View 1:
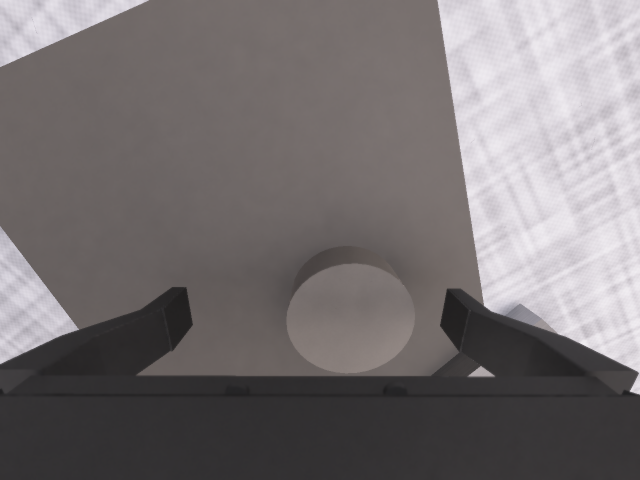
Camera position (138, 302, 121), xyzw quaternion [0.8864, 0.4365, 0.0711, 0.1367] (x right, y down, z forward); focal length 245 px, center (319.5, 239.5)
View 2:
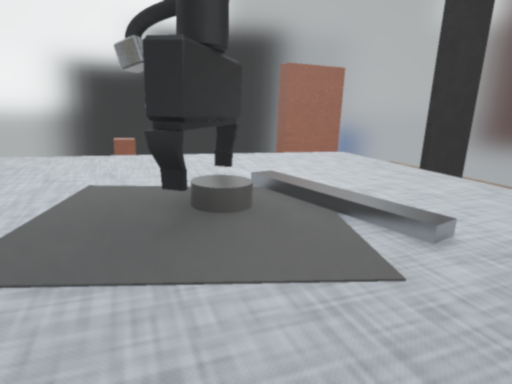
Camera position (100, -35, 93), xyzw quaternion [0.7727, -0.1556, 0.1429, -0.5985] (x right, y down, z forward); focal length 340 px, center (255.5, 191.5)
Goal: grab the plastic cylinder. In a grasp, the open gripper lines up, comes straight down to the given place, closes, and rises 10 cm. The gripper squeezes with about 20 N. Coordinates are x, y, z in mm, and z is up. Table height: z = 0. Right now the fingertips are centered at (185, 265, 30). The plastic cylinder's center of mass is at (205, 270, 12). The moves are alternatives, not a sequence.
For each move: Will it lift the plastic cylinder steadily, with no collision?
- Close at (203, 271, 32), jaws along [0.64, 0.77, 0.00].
No.
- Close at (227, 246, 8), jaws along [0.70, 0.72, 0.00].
No.
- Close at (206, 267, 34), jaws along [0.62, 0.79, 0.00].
No.
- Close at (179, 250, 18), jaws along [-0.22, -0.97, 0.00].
No.
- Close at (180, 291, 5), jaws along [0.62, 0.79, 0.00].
No.
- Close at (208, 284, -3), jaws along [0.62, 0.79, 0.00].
No.
